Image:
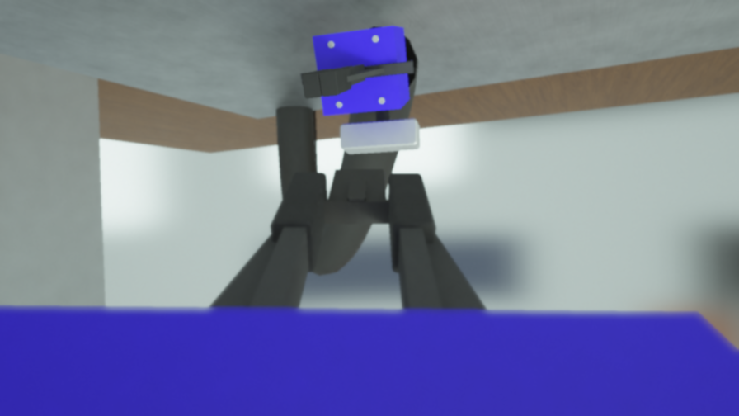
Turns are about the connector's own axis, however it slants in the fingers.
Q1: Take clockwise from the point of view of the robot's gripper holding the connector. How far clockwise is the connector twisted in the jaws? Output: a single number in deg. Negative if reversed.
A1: 0
